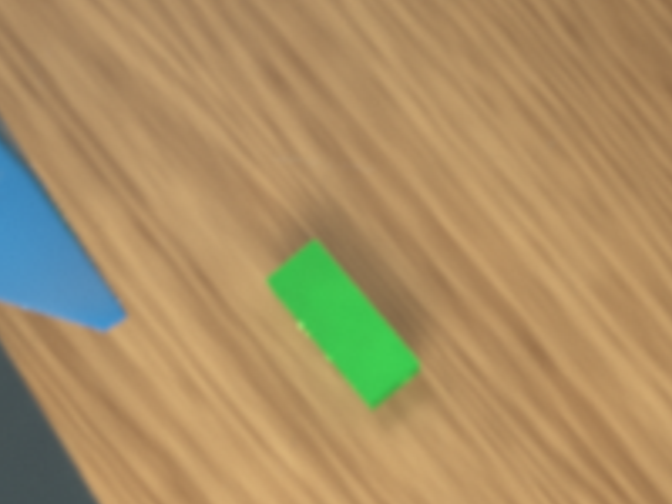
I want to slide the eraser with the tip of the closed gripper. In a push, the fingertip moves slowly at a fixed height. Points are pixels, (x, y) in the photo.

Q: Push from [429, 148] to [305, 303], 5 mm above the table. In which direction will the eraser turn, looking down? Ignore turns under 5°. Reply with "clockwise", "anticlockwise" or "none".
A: anticlockwise
